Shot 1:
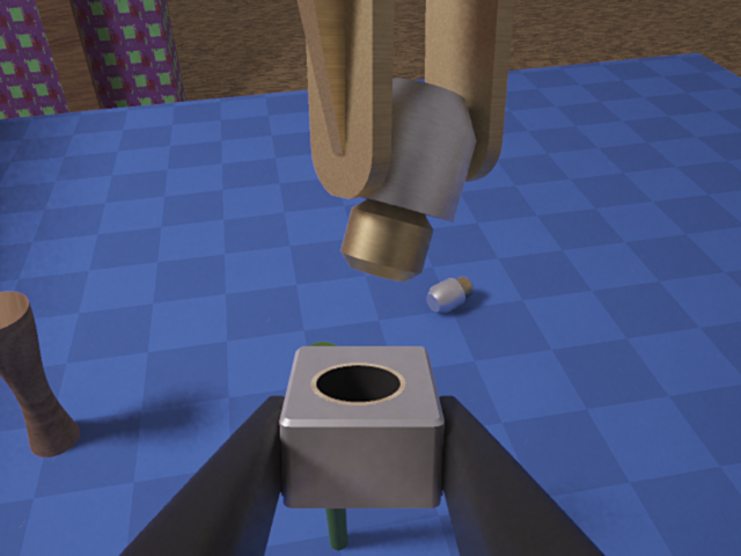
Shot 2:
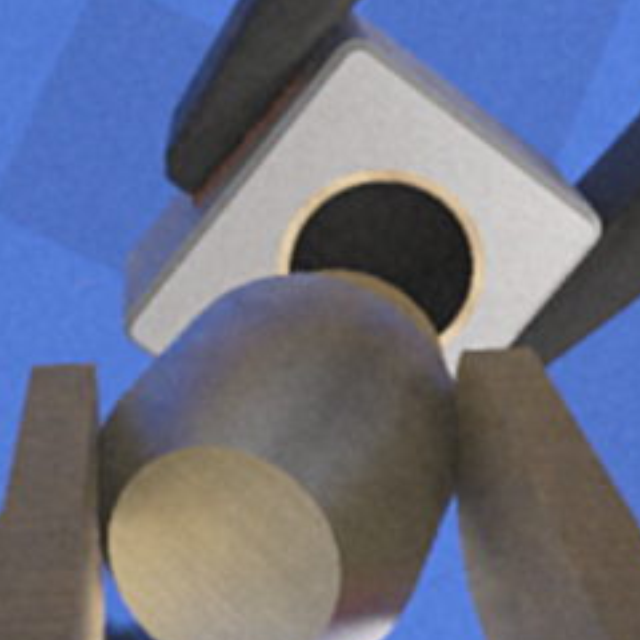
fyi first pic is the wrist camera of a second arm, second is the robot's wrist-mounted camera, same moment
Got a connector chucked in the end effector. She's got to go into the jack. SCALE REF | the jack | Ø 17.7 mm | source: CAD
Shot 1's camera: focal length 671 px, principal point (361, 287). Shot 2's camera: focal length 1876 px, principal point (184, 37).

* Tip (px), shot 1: (377, 273)
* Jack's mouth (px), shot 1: (358, 382)
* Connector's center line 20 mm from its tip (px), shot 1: (404, 177)
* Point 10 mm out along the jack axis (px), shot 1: (358, 338)
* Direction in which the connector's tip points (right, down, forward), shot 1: [-0.26, 0.96, 0.11]
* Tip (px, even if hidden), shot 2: (350, 361)
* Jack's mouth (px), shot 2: (381, 269)
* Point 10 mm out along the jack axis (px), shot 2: (395, 305)
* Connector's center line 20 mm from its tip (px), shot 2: (289, 455)
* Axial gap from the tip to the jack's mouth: 0.023 m
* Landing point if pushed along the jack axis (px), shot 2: (325, 273)
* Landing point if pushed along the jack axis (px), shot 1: (377, 375)
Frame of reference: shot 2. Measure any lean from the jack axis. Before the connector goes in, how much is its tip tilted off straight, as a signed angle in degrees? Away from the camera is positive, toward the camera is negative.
+7°
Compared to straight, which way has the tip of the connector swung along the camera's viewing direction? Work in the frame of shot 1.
Toward the camera
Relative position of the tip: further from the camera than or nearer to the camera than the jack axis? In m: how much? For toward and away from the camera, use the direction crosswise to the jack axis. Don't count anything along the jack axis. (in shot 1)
0.004 m further
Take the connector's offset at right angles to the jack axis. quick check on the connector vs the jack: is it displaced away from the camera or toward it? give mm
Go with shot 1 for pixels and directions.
away from the camera, 4 mm
